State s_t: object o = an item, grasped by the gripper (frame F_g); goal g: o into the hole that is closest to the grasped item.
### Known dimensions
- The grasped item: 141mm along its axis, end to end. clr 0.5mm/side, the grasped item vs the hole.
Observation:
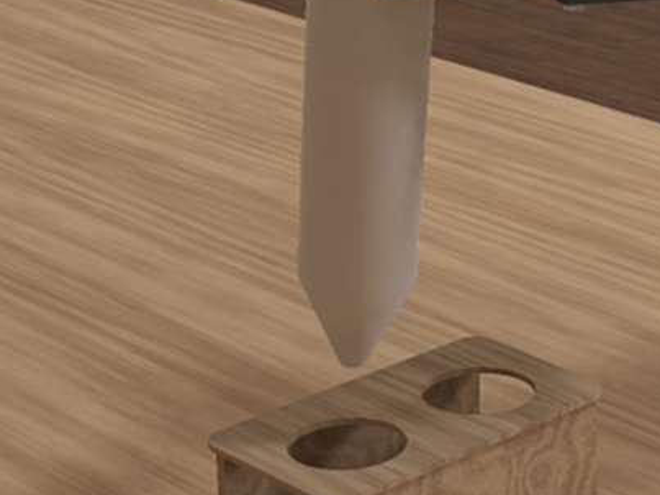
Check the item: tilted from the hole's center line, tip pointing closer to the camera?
no
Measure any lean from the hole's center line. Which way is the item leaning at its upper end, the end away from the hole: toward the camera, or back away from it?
Toward the camera
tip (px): (353, 359)
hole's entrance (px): (346, 443)
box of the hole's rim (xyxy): [286, 417, 407, 470]
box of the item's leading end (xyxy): [338, 350, 367, 368]
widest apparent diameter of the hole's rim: 122 px
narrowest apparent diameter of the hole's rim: 52 px
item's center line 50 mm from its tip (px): (361, 182)
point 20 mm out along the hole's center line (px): (344, 367)
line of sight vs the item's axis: 54°
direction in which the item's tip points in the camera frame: [-0.10, 0.88, 0.46]
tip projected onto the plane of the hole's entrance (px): (355, 441)
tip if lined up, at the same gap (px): (343, 361)
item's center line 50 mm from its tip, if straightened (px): (346, 162)
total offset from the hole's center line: 2 mm
